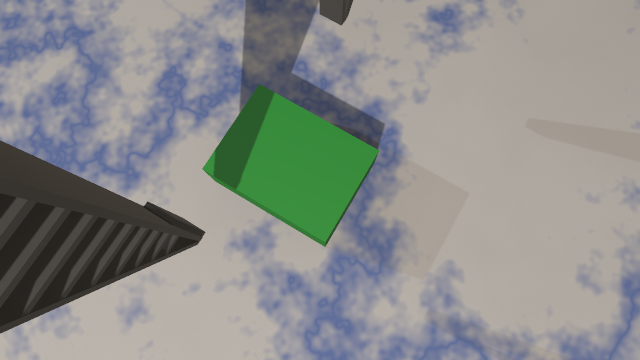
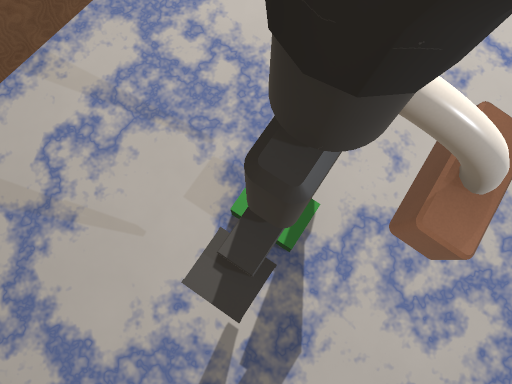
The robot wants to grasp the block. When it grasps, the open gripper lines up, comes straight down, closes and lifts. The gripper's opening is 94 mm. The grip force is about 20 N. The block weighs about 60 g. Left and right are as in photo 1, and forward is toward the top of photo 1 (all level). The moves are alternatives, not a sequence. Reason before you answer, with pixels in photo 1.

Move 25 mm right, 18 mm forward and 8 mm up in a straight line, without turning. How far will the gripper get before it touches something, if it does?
Path of the gripper's tip: [266, 117] to [333, 60]
Height above the table: 51 mm to 60 mm
Nothing is in the way.
Answer: All the way

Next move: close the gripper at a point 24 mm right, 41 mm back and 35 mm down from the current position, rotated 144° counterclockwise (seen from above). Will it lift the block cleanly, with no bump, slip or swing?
Open fingertips: [227, 282] and [427, 195]
Their height above the table: 16 mm
Way in: clear.
The fingers overlap it by 8 mm from their tips.
They meet a corner or a slope.
That's too steep for friction to hold.
Answer: No.

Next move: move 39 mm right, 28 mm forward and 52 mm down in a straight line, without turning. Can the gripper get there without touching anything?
Path of the gripper's tip: [266, 117] to [359, 101]
Height above the table: 51 mm to -1 mm
After 39 mm, a finger hits the block at [256, 192].
Answer: No

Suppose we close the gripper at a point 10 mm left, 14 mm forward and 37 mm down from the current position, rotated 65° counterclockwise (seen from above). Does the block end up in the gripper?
Open fingertips: [202, 42] and [312, 200]
Their height above the table: 15 mm
Way in: a finger hits the block at [302, 203].
Answer: No.

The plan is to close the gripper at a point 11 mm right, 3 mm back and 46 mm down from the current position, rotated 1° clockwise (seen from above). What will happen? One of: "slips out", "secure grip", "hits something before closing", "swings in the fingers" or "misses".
Open fingertips: [245, 244] and [352, 81]
Their height above the table: 5 mm
Way in: clear.
The fingers overlap it by 18 mm from their tips.
Width at the pads: 45 mm
Once gripped, the pads press on it head-on.
Weight: about 60 g
Center of mass: [292, 166], 0 mm horizontally from the middle of where it's gripped
The pads can hold that.
Answer: secure grip
